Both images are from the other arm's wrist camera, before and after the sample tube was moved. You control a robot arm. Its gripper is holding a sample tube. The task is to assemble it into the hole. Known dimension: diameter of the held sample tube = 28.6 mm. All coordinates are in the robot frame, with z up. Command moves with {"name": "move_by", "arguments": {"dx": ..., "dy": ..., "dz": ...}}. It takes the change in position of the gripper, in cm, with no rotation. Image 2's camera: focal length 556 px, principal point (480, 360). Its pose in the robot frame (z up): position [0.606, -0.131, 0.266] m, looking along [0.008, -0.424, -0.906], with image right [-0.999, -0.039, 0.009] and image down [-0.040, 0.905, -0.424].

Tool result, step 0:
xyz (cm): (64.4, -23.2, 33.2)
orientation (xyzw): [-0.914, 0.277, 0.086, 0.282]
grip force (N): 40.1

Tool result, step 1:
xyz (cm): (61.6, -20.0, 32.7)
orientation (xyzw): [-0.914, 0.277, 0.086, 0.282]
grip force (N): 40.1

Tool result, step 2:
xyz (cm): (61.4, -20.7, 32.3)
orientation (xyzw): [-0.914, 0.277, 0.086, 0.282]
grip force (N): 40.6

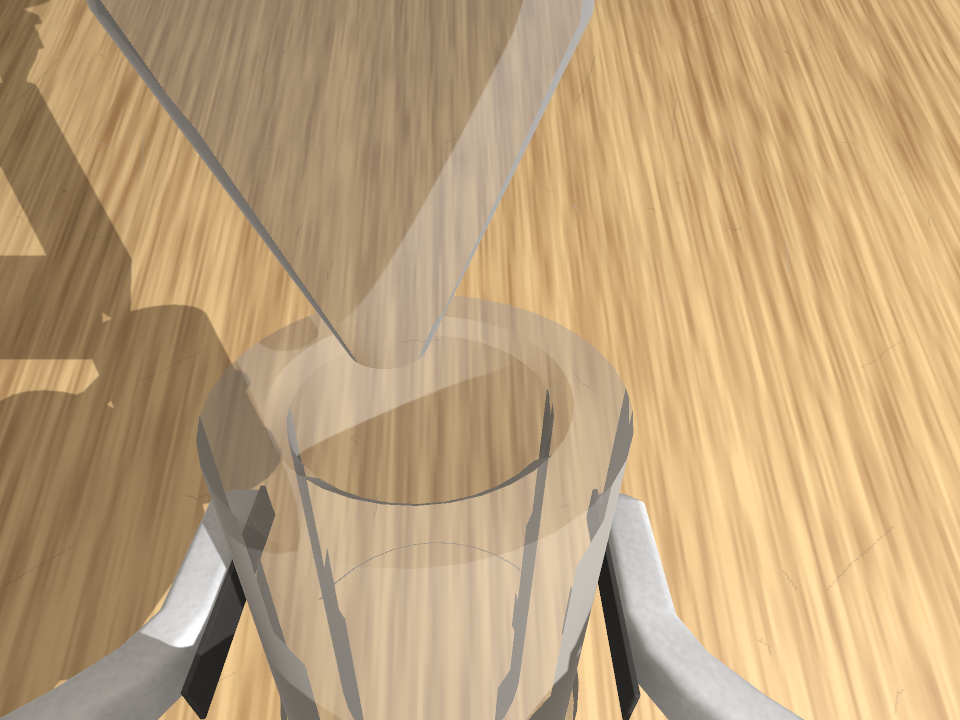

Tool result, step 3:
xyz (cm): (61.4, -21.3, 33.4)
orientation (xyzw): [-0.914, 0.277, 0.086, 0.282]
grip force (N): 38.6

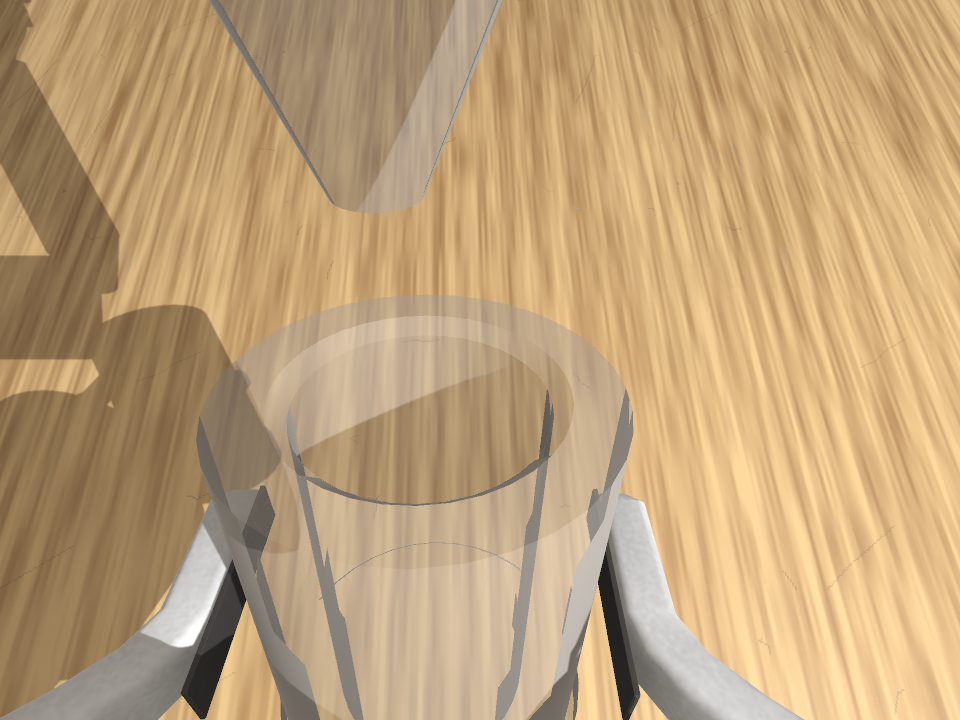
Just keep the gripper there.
{"name": "move_by", "arguments": {"dx": 0.0, "dy": 0.0, "dz": 0.0}}
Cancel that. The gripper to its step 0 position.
{"name": "move_by", "arguments": {"dx": 3.0, "dy": -1.9, "dz": -0.2}}
